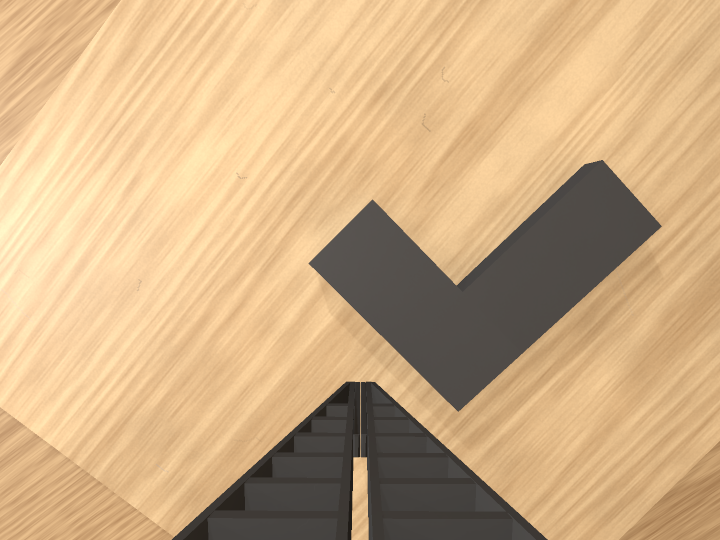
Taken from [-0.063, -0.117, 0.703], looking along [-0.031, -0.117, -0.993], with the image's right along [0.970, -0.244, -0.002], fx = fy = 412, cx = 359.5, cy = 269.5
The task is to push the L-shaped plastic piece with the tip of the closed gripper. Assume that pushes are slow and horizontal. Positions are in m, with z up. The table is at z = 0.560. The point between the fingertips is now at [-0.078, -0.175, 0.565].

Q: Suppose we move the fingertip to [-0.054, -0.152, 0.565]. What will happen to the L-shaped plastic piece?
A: It slides, and turns clockwise by about 10° (seen from above).

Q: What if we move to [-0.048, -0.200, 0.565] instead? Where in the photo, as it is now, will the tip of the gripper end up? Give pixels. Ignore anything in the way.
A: [459, 436]
